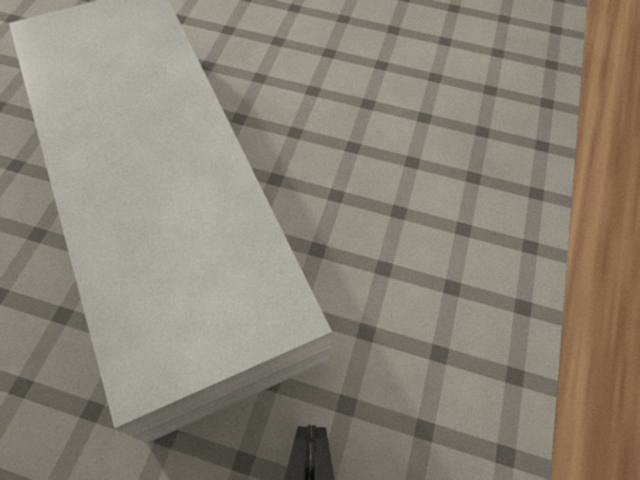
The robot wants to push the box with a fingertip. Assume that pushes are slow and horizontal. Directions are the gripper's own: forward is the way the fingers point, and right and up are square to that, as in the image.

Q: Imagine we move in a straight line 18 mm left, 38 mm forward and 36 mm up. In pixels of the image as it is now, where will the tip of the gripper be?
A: (262, 273)

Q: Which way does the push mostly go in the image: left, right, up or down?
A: up

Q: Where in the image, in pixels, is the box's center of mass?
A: (154, 177)

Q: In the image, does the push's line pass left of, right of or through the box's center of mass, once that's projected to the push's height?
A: Right of it

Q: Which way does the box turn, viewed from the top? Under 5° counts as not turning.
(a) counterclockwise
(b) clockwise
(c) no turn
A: a

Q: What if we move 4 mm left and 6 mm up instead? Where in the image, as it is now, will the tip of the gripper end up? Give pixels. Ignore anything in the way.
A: (295, 427)

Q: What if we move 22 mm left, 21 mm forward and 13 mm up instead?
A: (242, 361)

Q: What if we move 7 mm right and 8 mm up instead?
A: (337, 422)
